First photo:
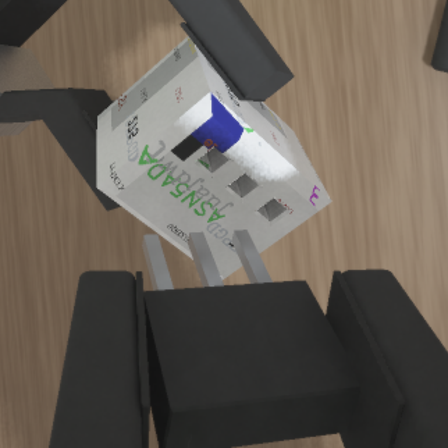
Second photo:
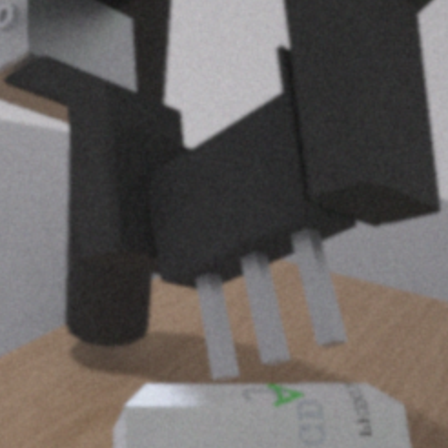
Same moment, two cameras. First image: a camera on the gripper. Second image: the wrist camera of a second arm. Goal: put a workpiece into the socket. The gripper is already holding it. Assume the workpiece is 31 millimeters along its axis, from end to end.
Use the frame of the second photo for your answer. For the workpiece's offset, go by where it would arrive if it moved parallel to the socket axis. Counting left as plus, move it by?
11.1 mm

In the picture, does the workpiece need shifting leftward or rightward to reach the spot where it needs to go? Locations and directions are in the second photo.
It needs shifting leftward.

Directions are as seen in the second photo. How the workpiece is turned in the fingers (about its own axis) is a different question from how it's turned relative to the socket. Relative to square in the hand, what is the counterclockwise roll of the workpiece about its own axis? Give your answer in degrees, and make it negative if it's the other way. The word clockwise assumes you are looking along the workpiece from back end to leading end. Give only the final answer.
-5

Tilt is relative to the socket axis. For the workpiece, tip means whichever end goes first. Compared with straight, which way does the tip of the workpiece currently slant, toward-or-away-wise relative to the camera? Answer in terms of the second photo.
Toward the camera

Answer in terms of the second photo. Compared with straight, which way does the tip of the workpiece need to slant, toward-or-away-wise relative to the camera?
Away from the camera

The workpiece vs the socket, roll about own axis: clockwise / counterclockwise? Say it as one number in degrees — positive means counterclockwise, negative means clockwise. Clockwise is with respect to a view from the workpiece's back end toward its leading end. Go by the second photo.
+39

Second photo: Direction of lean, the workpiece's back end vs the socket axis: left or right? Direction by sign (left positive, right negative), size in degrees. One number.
+6

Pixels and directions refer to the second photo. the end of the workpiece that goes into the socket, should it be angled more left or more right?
left
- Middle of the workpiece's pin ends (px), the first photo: (195, 237)
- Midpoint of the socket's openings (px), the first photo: (244, 187)
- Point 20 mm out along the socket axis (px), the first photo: (277, 282)
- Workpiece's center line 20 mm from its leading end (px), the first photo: (235, 344)
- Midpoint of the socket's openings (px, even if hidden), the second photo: (184, 400)
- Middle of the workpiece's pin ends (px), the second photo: (276, 361)
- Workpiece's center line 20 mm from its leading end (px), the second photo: (244, 212)
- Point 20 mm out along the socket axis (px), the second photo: (175, 242)
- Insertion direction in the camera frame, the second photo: [0.00, 0.93, -0.37]
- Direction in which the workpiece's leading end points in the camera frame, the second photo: [0.09, 0.89, -0.46]
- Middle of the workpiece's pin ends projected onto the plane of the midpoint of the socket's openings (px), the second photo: (279, 399)
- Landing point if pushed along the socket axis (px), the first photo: (191, 219)

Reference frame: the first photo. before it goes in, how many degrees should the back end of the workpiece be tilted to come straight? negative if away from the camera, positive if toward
+2°
